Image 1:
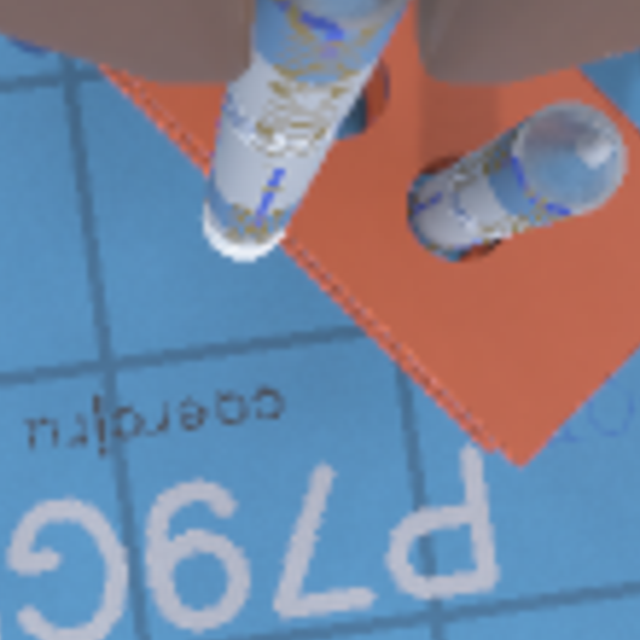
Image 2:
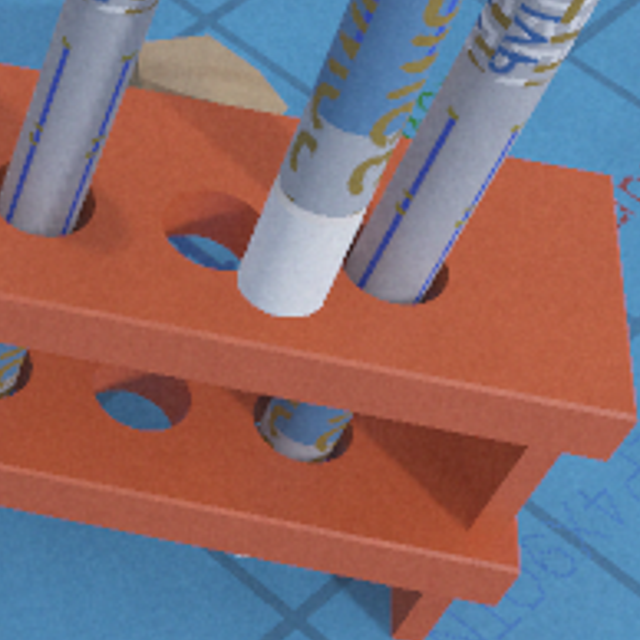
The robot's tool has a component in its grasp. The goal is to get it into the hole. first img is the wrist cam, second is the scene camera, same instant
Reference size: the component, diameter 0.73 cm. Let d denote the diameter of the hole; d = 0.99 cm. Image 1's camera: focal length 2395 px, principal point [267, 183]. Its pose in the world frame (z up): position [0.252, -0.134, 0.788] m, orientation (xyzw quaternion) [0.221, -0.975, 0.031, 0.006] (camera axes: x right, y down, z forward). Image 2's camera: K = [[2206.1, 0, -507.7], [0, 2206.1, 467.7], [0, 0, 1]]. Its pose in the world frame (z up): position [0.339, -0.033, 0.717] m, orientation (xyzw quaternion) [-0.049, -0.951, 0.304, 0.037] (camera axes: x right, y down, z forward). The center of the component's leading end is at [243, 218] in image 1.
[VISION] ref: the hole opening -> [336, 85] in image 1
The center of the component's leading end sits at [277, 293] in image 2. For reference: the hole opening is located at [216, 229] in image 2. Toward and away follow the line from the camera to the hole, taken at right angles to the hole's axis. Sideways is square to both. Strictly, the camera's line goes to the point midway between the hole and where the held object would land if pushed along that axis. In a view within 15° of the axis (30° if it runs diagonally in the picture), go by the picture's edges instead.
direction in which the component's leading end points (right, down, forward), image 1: [-0.05, 0.12, 0.99]
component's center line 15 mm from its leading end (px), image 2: [334, 161]
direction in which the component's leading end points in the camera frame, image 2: [-0.03, 0.63, 0.77]
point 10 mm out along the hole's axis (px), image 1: [342, 74]
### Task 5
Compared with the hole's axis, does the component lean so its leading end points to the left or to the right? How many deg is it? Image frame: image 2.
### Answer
right, 2.5 degrees
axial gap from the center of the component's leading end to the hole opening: 9.2 mm
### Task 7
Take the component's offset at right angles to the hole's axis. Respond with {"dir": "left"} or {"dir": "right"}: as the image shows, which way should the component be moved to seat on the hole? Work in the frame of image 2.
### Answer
{"dir": "left"}
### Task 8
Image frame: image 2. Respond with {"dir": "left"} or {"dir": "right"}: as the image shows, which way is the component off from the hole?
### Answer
{"dir": "right"}
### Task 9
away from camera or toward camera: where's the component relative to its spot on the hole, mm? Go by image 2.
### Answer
toward camera, 13.7 mm
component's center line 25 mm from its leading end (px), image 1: [255, 185]
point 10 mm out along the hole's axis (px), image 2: [251, 153]
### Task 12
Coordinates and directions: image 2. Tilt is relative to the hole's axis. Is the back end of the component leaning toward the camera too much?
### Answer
No
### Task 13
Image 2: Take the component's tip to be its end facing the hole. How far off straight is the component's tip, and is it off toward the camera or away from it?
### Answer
2.7°, toward the camera
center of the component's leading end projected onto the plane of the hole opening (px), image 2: [242, 361]
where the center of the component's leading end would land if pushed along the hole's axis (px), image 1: [241, 223]
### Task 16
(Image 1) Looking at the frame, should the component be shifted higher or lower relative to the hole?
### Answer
Higher
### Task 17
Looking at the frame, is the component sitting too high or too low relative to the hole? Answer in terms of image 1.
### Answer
Too low
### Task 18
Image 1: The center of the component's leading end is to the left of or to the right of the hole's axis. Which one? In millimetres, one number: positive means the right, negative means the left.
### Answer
-8.7
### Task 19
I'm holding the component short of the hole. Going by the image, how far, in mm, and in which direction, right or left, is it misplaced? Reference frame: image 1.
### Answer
8.7 mm, left
